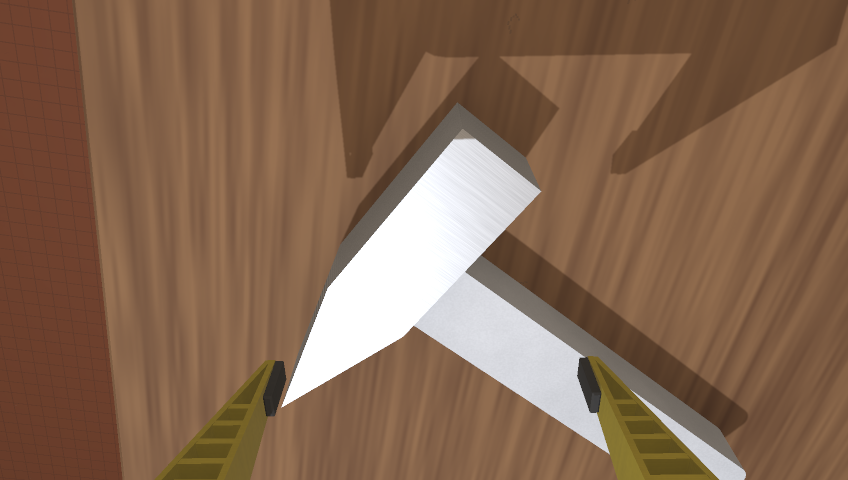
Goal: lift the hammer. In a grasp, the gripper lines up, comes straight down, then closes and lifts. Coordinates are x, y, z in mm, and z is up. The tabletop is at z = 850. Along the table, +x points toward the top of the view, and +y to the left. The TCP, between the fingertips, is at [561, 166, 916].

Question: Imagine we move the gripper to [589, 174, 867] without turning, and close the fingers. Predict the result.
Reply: It swings in the fingers, since they grip too far from its center of mass.

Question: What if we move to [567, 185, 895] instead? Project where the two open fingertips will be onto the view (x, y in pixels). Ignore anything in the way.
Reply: [237, 308] and [503, 304]

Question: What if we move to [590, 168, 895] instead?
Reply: [284, 242] and [567, 238]
